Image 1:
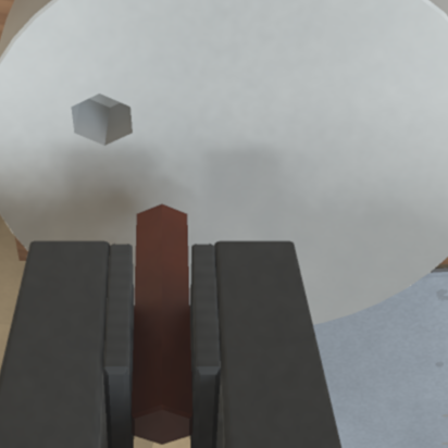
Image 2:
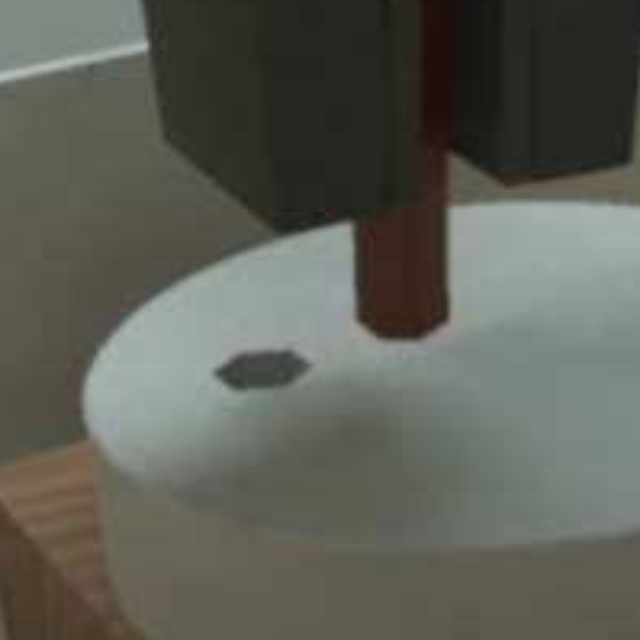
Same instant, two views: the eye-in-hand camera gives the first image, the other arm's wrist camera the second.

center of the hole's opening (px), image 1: x=102, y=120
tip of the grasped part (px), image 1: x=162, y=221
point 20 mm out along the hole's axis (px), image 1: x=83, y=245
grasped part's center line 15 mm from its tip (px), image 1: x=162, y=326
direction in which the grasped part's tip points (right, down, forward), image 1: [0.00, -0.61, 0.79]
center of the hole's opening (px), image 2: x=262, y=369
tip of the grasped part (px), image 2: x=402, y=325
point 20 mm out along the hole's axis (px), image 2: x=233, y=126
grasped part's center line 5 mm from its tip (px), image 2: x=401, y=263
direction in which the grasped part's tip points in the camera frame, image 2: [0.02, 0.89, 0.47]
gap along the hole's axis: 5.8 mm
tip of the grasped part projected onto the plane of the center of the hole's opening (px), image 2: x=408, y=394
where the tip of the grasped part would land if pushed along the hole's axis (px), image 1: x=164, y=188
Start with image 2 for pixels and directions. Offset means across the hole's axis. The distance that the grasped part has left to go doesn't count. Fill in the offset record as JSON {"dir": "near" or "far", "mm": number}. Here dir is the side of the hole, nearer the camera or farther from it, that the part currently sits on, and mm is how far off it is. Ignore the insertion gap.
{"dir": "near", "mm": 7.1}
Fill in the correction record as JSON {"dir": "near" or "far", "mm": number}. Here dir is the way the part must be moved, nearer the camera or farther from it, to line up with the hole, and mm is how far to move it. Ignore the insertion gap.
{"dir": "far", "mm": 7.1}
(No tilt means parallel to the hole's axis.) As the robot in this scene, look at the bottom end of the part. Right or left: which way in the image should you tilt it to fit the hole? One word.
right
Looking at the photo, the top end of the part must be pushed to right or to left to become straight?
left
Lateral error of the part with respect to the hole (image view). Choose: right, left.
Right
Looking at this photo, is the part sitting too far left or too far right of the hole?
It's sitting too far right.
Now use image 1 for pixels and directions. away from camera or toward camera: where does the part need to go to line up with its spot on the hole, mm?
toward camera, 10.1 mm
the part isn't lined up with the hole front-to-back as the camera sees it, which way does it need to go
forward, toward the camera
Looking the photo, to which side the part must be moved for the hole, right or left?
Left
